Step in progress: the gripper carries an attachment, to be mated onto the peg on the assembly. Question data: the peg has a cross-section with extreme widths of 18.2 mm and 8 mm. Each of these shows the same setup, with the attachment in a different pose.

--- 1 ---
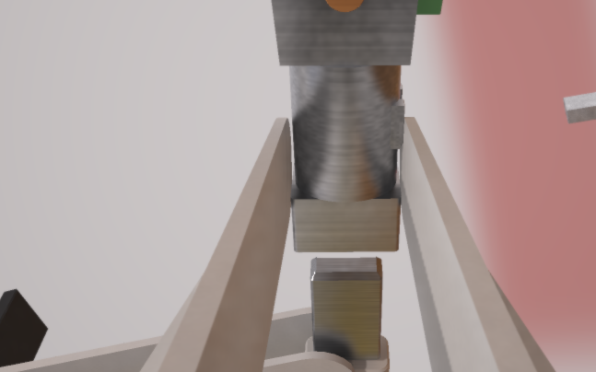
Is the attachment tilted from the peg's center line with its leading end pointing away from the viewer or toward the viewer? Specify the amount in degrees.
0°
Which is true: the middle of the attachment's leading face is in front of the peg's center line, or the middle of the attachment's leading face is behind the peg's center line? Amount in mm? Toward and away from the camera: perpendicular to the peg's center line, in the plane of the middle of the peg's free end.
0.0 mm
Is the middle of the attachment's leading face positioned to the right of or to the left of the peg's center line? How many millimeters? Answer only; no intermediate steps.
0.0 mm
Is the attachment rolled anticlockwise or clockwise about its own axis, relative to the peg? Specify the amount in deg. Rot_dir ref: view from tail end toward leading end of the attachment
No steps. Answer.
0°
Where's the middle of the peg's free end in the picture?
(346, 264)
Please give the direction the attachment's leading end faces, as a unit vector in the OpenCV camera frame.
[0.00, 0.85, 0.53]

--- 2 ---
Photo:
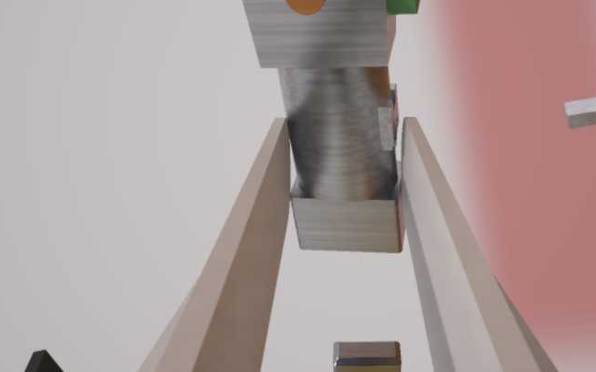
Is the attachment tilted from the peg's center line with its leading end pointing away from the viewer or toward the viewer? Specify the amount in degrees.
0°
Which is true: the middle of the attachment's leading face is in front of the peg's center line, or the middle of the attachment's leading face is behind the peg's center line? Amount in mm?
behind, 4.3 mm
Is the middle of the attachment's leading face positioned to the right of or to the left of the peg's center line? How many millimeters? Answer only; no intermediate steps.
left, 3.5 mm
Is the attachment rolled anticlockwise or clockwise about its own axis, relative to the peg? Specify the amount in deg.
clockwise, 10°
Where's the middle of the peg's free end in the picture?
(367, 349)
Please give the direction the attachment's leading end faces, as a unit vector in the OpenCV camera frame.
[0.10, 0.84, 0.53]
